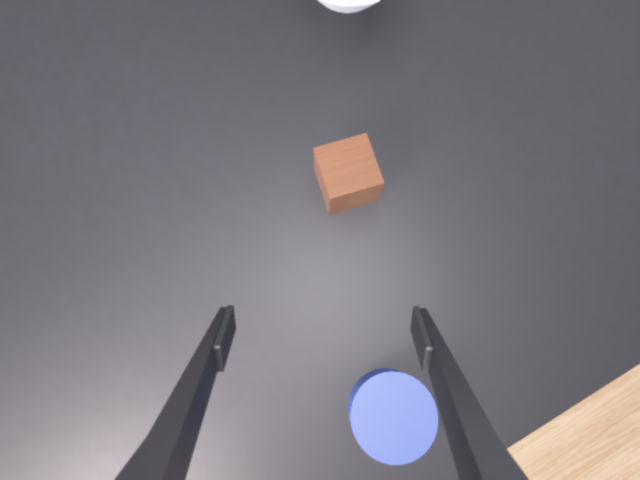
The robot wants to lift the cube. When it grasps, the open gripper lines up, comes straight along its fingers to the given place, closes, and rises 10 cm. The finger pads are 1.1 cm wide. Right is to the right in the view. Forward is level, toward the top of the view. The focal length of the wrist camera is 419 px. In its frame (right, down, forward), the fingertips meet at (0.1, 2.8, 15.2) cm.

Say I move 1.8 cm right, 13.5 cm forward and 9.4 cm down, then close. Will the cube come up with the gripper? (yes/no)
no

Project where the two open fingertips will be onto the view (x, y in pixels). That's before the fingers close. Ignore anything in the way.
(301, 115) and (399, 115)

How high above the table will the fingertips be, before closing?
5.8 cm

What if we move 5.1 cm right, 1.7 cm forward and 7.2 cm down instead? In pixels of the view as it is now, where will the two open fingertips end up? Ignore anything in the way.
(357, 291) and (476, 292)

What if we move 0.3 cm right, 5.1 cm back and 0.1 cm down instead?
(236, 469) and (425, 471)

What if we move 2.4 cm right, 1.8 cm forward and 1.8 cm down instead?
(303, 273) and (457, 274)

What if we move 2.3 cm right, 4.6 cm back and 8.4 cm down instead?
(307, 411) and (427, 412)
